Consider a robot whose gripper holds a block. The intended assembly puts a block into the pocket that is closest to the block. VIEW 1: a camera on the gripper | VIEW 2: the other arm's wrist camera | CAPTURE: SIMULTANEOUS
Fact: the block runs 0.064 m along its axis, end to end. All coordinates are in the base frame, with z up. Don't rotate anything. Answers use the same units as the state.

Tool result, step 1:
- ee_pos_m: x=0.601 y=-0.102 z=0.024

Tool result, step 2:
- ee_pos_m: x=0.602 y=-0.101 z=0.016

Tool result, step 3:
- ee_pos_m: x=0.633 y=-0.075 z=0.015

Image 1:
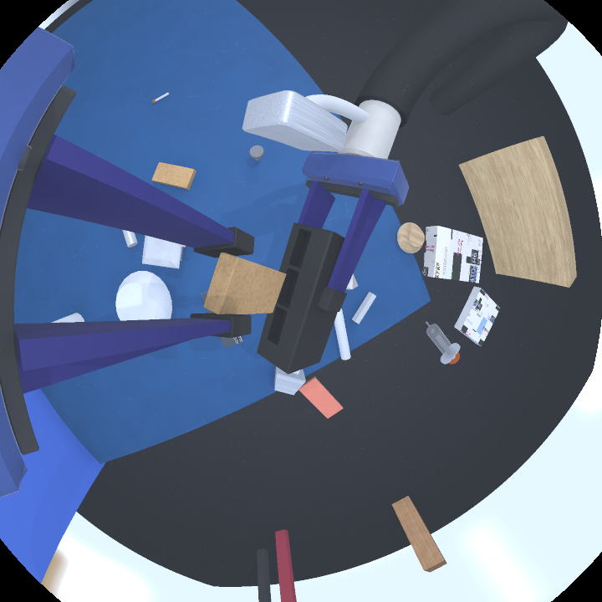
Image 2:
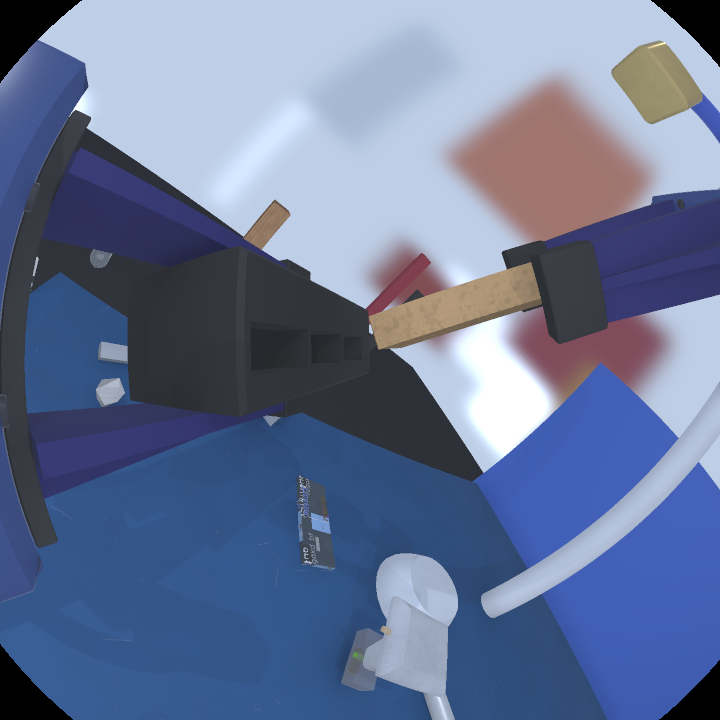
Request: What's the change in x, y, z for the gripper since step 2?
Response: x=0.031 y=0.026 z=-0.001

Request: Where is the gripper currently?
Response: x=0.633 y=-0.075 z=0.015
